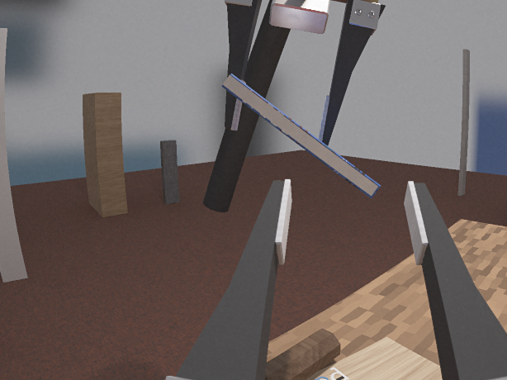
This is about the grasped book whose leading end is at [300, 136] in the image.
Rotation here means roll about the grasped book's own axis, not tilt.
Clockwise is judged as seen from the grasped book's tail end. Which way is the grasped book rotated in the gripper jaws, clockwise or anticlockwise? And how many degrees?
Anticlockwise, 27 degrees
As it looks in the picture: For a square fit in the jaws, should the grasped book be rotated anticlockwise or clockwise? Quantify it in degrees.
Anticlockwise, 27 degrees
